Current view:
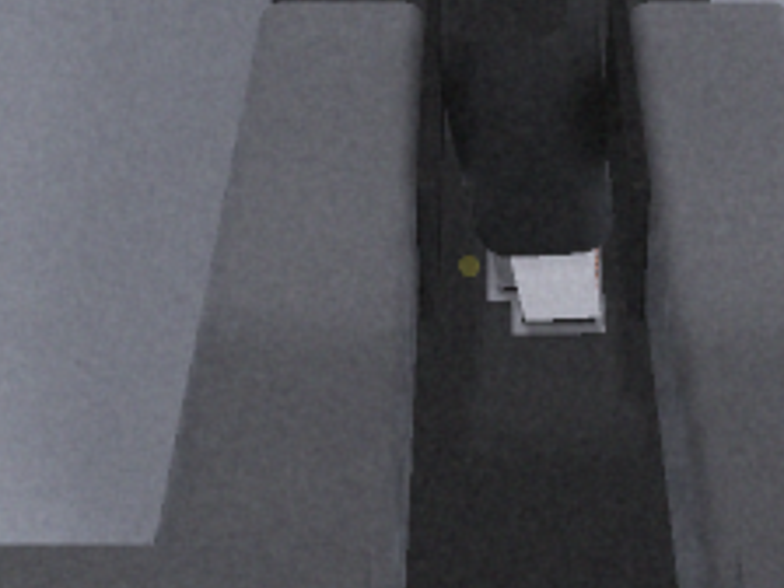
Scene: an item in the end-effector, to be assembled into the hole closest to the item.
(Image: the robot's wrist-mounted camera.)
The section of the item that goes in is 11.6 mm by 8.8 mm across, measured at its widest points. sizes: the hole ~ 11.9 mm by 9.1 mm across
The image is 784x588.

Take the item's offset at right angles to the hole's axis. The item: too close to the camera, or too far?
Too close
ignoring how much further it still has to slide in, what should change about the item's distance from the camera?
make it farther
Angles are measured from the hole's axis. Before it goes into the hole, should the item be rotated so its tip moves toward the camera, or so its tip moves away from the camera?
It should be rotated so its tip moves away from the camera.
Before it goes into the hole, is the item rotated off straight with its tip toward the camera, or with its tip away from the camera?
It's rotated with its tip toward the camera.
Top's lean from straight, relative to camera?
3° away from the camera.
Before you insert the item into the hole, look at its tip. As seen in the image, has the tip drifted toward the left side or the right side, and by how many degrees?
The right side, 7 degrees
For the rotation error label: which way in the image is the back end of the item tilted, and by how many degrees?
Left, 7°
